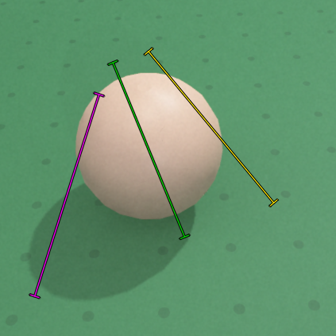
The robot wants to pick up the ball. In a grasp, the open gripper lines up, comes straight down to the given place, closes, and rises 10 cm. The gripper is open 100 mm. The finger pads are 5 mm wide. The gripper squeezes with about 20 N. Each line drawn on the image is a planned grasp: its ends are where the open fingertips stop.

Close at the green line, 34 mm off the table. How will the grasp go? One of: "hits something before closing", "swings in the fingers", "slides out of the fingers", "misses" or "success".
success
